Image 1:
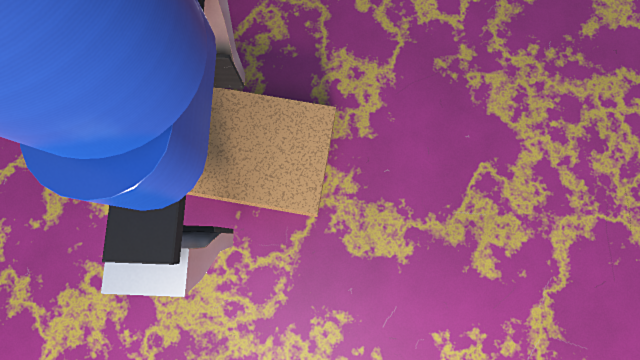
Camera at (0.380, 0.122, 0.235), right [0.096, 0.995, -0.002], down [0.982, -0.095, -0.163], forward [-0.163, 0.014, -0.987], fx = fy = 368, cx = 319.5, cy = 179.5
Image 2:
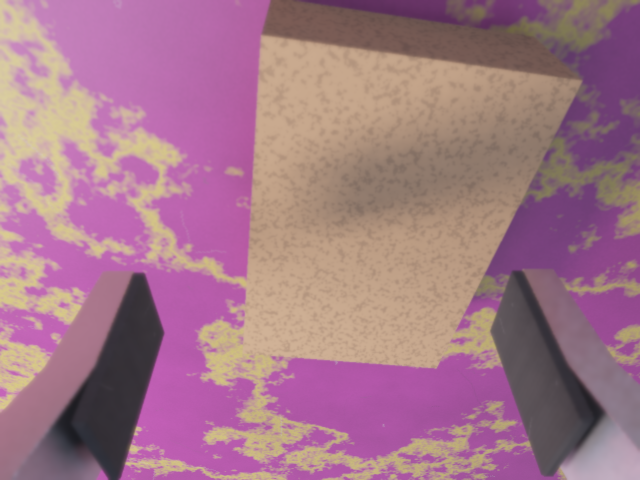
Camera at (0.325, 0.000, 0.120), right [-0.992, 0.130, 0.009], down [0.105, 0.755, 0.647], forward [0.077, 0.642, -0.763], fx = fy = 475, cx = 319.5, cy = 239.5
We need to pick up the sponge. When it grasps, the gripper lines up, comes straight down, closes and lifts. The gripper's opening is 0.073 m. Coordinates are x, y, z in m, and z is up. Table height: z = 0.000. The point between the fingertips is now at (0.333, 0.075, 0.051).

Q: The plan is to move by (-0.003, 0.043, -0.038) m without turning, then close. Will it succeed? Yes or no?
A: Yes

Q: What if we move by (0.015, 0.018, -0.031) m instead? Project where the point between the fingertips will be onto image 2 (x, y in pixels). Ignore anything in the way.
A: (282, 268)
